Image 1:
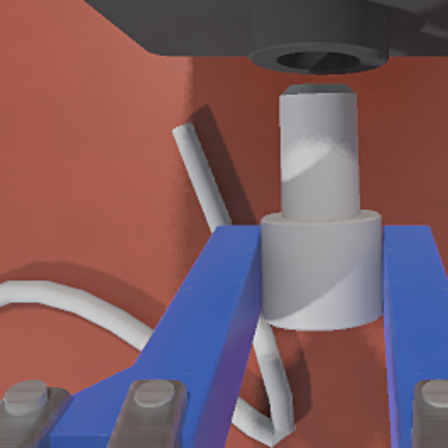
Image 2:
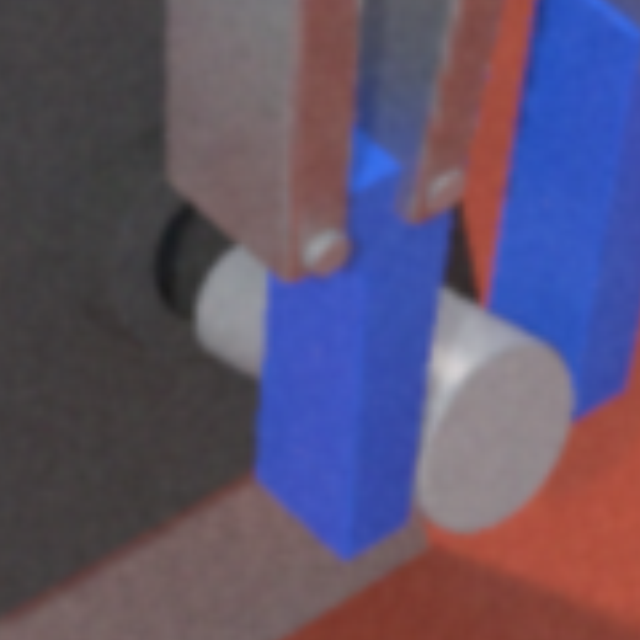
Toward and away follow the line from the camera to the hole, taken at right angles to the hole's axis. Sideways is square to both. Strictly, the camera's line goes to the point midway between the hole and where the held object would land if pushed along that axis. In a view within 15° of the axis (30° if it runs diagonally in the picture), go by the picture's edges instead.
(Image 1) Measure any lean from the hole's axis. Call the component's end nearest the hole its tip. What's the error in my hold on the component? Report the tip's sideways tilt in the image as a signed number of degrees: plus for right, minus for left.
-2.1°
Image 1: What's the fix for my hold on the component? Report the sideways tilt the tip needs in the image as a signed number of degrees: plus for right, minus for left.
2.1°
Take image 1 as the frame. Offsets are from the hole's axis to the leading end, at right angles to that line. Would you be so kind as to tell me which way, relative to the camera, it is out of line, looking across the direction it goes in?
Away from the camera
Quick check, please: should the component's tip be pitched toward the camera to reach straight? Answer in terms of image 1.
No
